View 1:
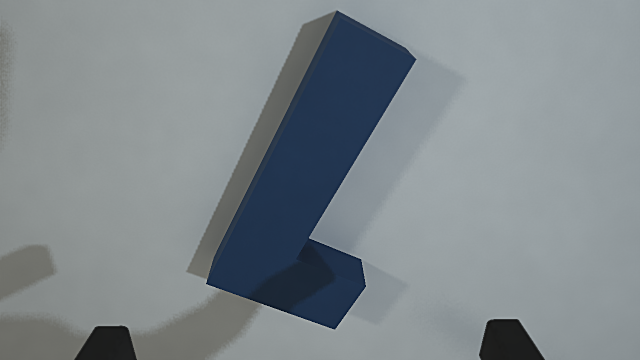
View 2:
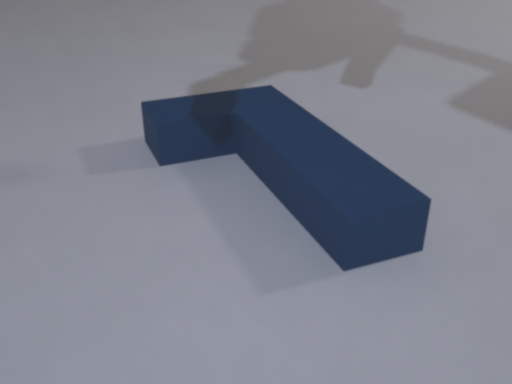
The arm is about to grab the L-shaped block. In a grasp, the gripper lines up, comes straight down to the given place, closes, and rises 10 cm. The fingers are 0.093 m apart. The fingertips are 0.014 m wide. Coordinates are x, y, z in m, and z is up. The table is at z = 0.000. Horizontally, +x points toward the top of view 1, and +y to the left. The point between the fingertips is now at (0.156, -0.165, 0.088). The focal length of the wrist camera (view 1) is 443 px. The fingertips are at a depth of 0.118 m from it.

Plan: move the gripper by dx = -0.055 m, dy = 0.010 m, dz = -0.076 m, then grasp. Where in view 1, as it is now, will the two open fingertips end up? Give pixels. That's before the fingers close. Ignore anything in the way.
(189, 299) and (385, 296)

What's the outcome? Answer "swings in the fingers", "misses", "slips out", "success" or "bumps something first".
slips out

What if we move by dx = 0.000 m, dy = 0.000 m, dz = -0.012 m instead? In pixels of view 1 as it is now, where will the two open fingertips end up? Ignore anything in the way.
(147, 312) and (468, 307)

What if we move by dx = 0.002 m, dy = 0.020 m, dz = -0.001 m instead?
(57, 340) and (409, 333)

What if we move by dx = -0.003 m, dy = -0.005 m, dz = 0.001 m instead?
(154, 354) and (501, 348)

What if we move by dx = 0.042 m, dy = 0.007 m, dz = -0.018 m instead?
(96, 174) and (458, 171)

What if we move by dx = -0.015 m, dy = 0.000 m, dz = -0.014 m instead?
(159, 343) and (458, 337)
